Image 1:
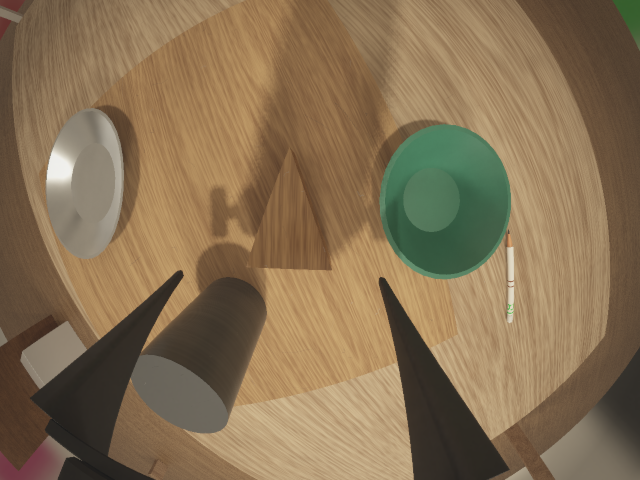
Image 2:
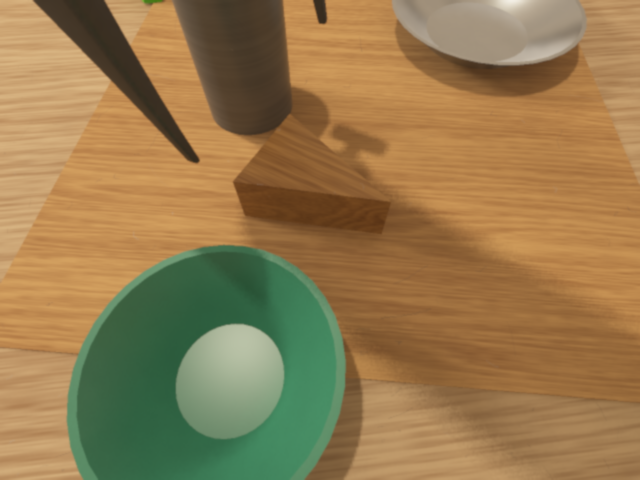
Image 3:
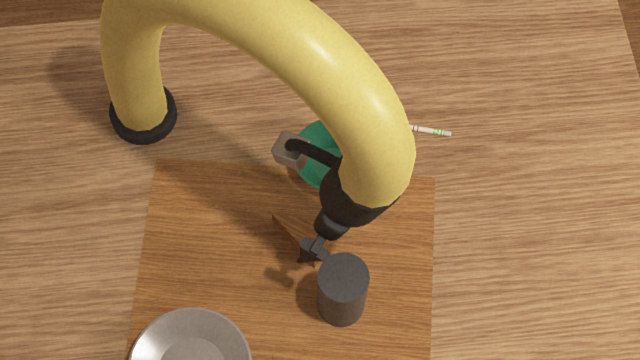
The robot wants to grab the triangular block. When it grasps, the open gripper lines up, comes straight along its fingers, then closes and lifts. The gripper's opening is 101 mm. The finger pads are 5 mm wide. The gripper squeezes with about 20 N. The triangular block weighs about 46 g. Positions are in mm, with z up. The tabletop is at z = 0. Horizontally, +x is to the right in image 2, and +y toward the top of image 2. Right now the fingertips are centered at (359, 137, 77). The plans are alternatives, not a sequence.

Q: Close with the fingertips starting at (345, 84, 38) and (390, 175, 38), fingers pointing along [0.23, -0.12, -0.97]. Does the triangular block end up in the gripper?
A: No

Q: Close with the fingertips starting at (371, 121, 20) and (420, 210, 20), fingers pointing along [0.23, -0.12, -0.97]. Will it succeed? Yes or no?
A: No

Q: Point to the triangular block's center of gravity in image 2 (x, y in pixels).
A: (304, 182)

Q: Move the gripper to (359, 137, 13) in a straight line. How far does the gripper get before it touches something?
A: About 33 mm

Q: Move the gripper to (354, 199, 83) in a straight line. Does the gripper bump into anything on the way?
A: No

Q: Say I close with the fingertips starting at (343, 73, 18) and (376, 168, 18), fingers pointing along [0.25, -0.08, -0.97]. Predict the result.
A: A finger hits the cylinder on the way in.

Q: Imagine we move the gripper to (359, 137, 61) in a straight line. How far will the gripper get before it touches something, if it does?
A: All the way

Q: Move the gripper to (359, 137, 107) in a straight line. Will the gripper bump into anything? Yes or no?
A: No
